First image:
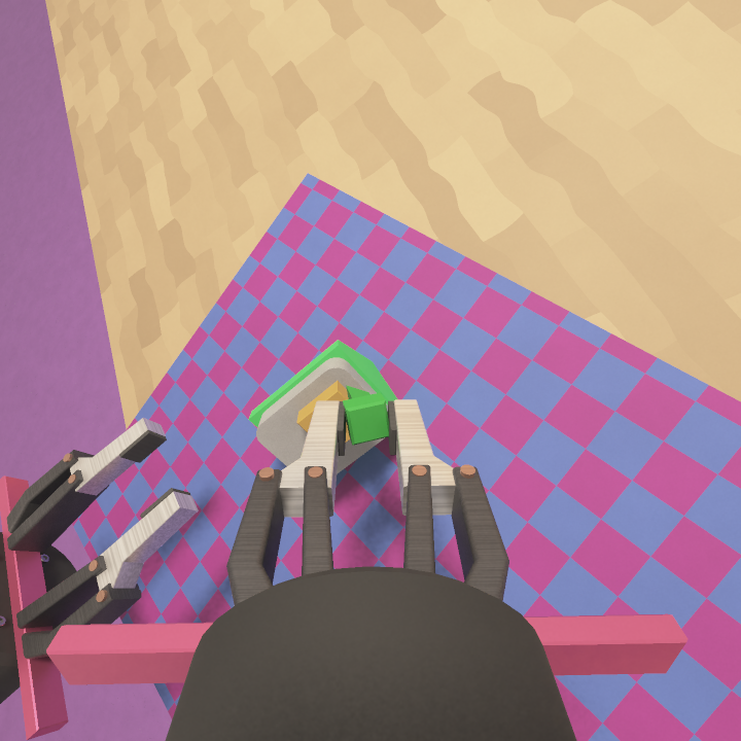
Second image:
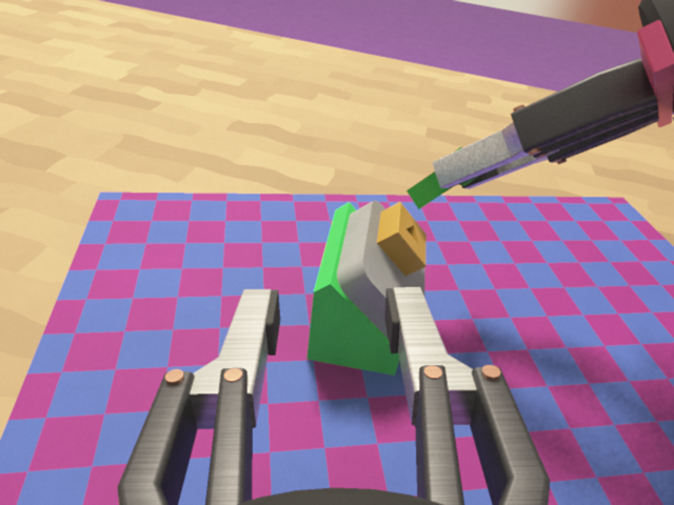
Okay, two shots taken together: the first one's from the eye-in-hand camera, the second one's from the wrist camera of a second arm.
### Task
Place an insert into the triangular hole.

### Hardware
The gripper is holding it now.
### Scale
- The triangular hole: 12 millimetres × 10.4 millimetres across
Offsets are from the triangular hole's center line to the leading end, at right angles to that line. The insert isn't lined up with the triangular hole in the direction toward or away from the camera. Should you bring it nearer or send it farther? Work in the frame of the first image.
Farther

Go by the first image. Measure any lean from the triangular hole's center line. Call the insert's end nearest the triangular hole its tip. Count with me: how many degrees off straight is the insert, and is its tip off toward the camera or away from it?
7 degrees, away from the camera.

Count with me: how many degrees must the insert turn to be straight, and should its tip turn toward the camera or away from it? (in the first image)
7 degrees, toward the camera.

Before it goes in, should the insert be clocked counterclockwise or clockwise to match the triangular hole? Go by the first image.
counterclockwise

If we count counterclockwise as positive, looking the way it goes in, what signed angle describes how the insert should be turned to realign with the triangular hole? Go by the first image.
32°

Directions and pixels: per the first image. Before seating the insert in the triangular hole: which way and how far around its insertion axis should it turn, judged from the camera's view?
counterclockwise 32°

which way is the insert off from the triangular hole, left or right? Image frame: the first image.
right

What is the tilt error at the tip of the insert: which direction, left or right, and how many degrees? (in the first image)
Left, 7°

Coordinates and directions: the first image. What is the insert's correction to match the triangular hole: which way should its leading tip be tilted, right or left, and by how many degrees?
Right, 7 degrees
